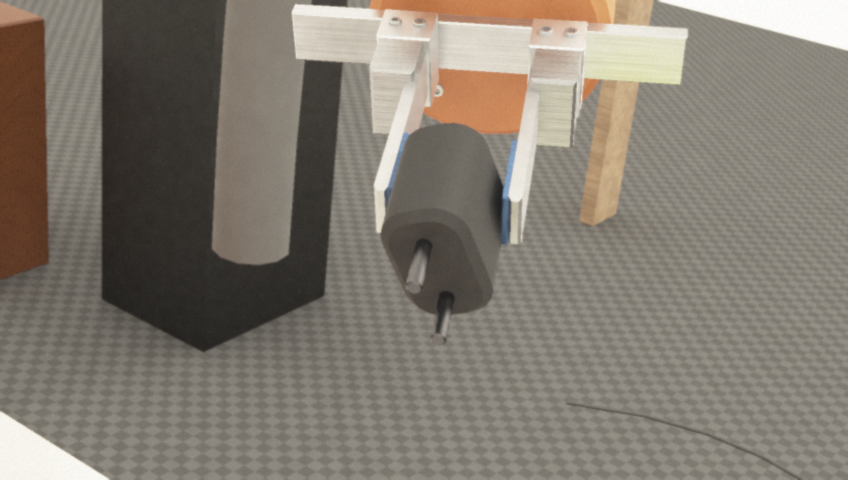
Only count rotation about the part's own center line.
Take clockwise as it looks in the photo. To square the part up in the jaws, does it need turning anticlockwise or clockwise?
clockwise
